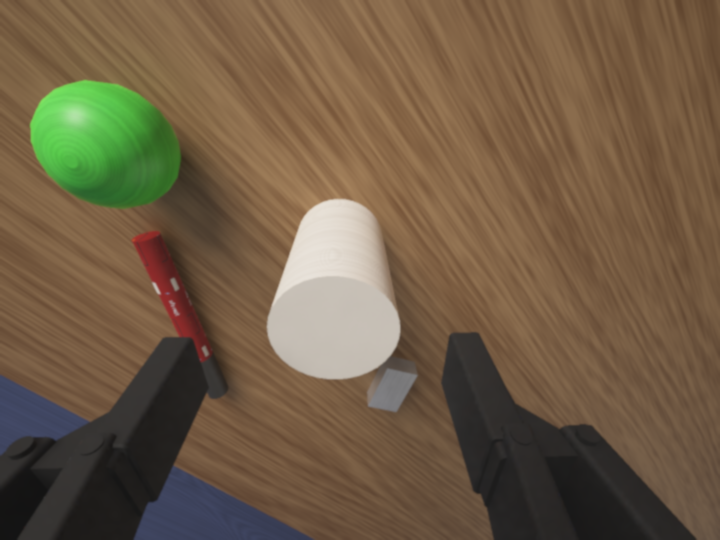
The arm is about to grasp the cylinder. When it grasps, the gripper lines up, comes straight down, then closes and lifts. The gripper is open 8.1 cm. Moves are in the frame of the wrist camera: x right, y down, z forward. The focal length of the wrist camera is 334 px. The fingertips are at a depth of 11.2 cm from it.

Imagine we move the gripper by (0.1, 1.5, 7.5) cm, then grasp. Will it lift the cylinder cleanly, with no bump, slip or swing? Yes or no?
No
